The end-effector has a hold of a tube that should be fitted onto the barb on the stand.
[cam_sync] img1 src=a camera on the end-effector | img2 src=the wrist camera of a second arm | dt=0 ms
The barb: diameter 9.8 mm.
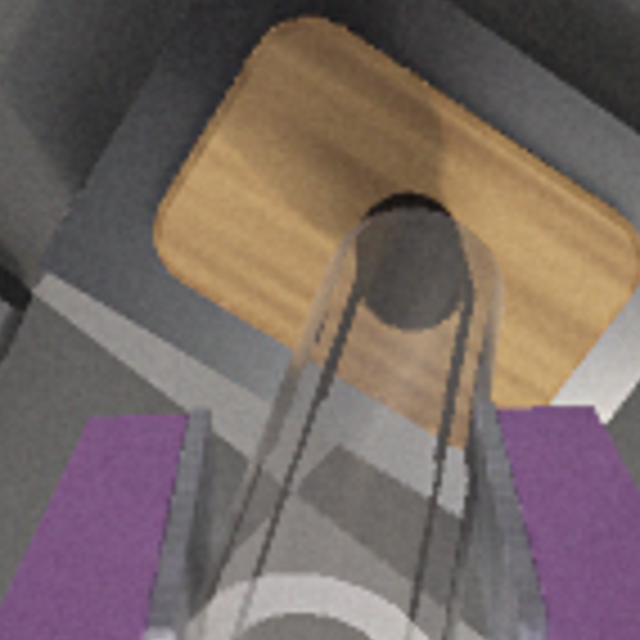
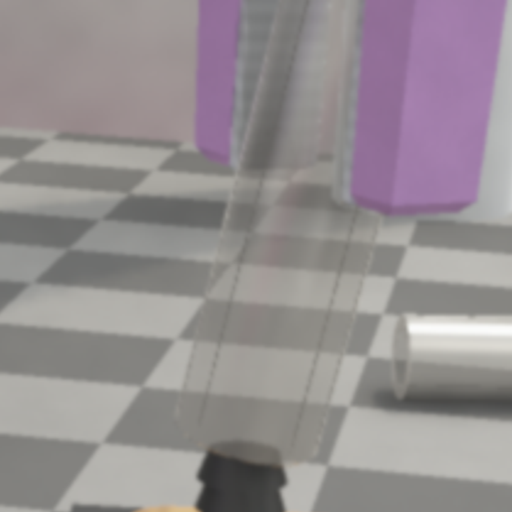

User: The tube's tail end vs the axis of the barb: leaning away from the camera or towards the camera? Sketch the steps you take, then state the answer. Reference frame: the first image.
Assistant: Leading end at (414, 293)
30 mm back along its center line: (365, 479)
If it were straight, that would be at (436, 435)
The difference has a component of 35.0 px away from the camera
At about 13.66 px/mm, that's 35.0 / 13.66 = 2.6 mm
Its tail end leans asin(2.6 / 30) = 5° that way, so its leading end points towards the camera
Final answer: away

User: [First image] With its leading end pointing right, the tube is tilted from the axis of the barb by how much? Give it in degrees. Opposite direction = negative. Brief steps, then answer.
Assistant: Leading end at (414, 293)
30 mm back along its center line: (365, 479)
If it were straight, that would be at (436, 435)
The difference has a component of 78.6 px left
At about 14.97 px/mm, that's 78.6 / 14.97 = 5.3 mm
Its tail end leans asin(5.3 / 30) = 10° that way, so its leading end points right
Final answer: 10
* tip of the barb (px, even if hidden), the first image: (415, 288)
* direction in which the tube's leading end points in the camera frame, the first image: [0.14, -0.53, 0.84]
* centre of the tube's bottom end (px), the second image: (245, 436)
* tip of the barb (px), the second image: (243, 450)
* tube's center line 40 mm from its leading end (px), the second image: (344, 62)
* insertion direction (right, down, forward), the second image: [-0.05, 0.94, 0.33]
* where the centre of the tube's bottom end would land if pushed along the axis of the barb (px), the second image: (244, 451)
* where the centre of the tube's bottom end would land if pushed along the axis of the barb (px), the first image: (413, 287)
